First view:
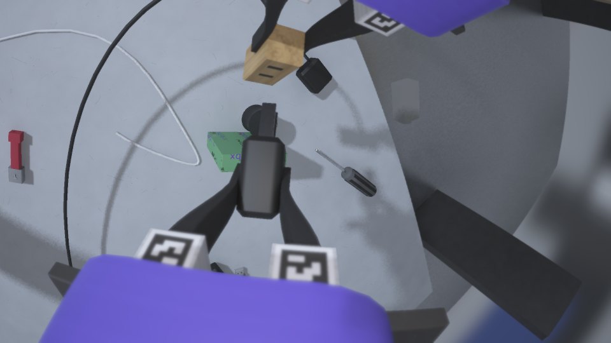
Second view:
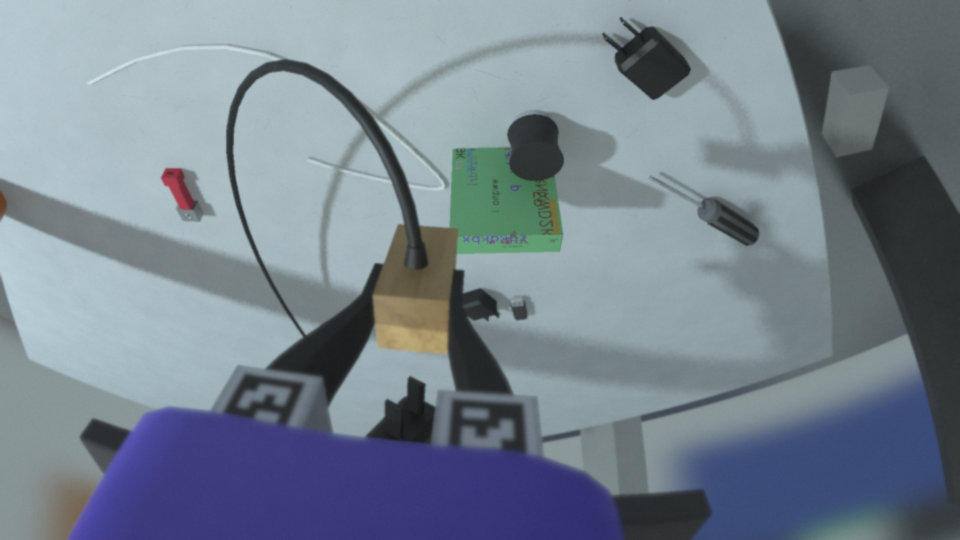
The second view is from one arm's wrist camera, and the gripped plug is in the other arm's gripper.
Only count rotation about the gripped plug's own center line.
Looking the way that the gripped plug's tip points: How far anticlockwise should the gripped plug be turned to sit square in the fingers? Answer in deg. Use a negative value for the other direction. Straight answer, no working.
0
